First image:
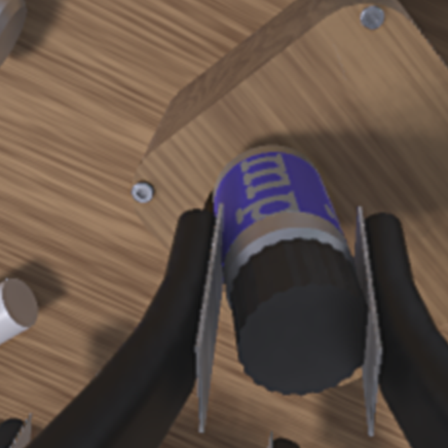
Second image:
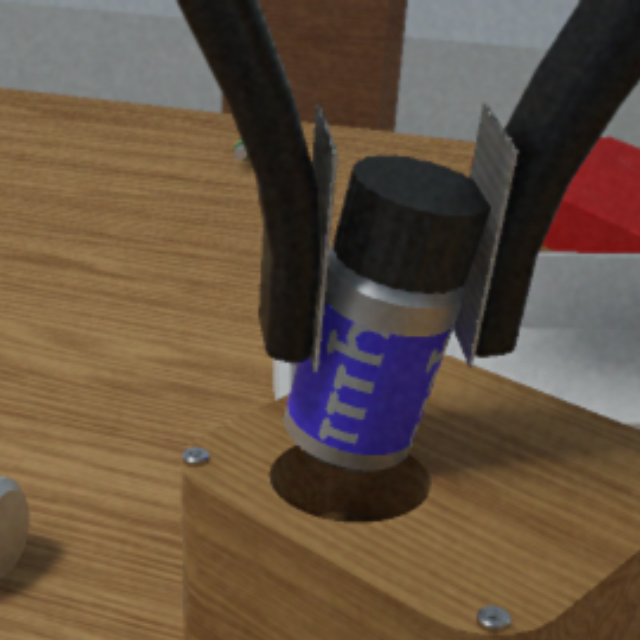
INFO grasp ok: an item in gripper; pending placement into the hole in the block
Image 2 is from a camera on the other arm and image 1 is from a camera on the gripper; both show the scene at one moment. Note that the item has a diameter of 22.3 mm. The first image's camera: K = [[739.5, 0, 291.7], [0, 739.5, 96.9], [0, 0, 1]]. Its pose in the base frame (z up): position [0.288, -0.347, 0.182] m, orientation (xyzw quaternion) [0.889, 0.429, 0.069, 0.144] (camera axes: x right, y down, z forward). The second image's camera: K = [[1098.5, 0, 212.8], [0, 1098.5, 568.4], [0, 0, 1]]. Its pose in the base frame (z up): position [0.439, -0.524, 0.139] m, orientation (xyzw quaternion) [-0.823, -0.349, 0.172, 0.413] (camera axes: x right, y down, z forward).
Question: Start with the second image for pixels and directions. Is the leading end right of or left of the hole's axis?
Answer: Left
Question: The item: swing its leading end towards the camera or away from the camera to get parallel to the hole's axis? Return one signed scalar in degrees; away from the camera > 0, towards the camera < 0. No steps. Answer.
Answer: -2
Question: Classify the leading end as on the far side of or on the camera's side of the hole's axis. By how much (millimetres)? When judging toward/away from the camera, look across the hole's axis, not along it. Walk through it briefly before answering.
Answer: The second image: leading end at (344, 440), hole at (349, 477)
The first image: leading end at (266, 189), hole at (264, 224)
Let g be the gap along the axis, d the offset away from the second image's camera, and s the offset to the right in the second image
s ≈ -1.5 mm
In the second image it looks 6.2 mm out along the axis: 0.85 g + 0.53 d = 6.2
In the first image it looks -7.1 mm out along the axis: 0.47 g - 0.87 d + 0.14 s = -7.1
Solving: g = 1.8 mm, d = 8.9 mm
So: Far side, 8.9 mm
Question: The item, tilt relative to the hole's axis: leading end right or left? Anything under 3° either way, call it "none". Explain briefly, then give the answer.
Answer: Leading end at (344, 440)
30 mm back along its center line: (393, 281)
If it were straight, that would be at (358, 273)
The difference has a component of 34.8 px right
At about 6.47 px/mm, that's 34.8 / 6.47 = 5.4 mm
Its rear end leans asin(5.4 / 30) = 10° that way, so its leading end points left
So: Left
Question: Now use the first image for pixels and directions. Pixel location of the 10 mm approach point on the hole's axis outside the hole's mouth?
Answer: (262, 248)
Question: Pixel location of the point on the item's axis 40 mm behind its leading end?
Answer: (300, 317)
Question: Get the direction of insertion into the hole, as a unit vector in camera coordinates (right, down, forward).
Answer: [0.00, -0.32, 0.95]
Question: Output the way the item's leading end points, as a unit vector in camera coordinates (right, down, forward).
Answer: [-0.16, -0.39, 0.91]
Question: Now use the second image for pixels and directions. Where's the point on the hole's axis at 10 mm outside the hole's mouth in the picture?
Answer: (354, 424)
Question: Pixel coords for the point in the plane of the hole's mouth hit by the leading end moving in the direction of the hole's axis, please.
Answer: (343, 449)
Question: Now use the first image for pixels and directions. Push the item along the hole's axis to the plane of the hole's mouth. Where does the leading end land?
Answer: (267, 185)
